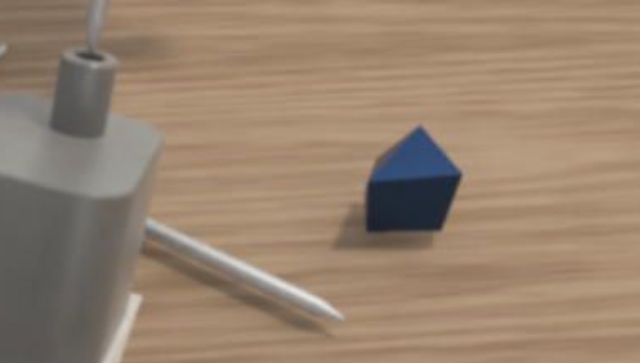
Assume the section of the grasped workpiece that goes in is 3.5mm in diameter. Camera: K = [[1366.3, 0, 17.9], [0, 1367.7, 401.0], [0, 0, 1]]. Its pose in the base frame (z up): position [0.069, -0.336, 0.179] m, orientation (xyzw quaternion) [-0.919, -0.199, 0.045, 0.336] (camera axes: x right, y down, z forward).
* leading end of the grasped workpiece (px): (89, 54)
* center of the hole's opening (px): (90, 55)
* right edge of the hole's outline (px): (105, 58)
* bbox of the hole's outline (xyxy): [74, 50, 105, 61]
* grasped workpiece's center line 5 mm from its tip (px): (95, 23)
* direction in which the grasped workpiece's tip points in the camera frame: [-0.15, 0.85, 0.50]
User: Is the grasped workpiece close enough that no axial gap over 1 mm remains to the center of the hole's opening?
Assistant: yes
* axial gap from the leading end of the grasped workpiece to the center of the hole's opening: 0 mm
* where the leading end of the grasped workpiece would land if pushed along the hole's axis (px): (89, 55)
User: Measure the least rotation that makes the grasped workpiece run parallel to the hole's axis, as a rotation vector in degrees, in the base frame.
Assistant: [0, 0, 0]
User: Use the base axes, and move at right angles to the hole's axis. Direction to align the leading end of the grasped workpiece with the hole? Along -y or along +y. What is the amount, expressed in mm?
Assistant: 0 mm
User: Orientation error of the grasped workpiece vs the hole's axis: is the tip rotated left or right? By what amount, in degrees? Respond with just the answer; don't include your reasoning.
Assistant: 0 degrees
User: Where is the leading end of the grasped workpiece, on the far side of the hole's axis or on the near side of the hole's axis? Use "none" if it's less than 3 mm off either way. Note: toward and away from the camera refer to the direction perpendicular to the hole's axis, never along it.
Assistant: none
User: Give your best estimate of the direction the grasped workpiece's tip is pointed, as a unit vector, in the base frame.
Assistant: [0.04, -0.35, -0.94]
